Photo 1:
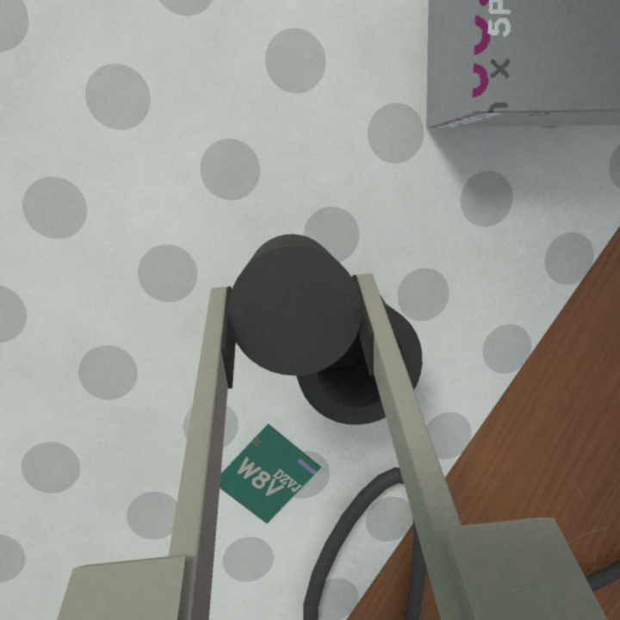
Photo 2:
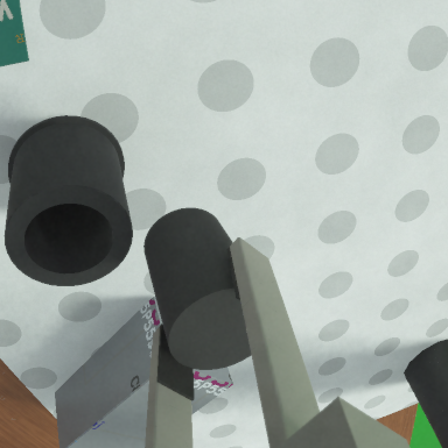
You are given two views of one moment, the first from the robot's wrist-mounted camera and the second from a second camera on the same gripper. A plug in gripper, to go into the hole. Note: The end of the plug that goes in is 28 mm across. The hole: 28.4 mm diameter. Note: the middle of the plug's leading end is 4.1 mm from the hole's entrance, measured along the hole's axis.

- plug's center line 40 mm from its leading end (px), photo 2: (222, 329)
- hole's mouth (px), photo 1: (360, 365)
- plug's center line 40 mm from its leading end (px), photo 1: (294, 311)

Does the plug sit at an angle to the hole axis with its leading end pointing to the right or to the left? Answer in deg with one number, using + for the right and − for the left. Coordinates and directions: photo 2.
-3

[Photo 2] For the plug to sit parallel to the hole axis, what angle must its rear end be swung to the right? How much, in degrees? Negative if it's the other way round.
-3
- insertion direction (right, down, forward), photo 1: [-0.14, -0.21, 0.97]

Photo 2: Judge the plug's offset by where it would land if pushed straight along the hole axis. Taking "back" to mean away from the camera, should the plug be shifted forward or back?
forward

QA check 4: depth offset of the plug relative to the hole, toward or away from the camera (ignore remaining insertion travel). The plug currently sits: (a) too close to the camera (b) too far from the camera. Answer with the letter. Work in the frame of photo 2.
b
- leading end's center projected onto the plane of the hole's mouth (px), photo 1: (290, 276)

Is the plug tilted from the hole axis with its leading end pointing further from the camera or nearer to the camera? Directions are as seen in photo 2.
further
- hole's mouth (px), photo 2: (68, 240)
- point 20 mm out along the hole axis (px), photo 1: (377, 386)
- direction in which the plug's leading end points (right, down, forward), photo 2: [-0.31, -0.66, 0.68]
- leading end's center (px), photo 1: (291, 278)
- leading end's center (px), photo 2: (184, 242)
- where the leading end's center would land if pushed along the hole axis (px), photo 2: (181, 235)
